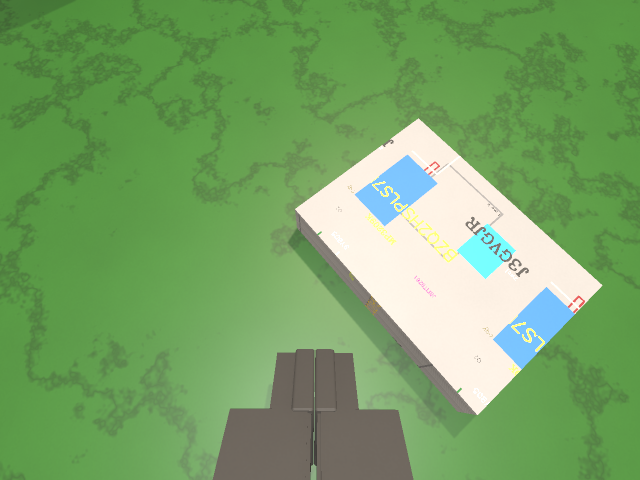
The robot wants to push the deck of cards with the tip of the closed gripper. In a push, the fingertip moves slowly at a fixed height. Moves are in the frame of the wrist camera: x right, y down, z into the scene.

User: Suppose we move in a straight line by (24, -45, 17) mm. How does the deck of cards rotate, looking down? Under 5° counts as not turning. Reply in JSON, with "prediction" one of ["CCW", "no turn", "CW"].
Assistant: {"prediction": "CW"}
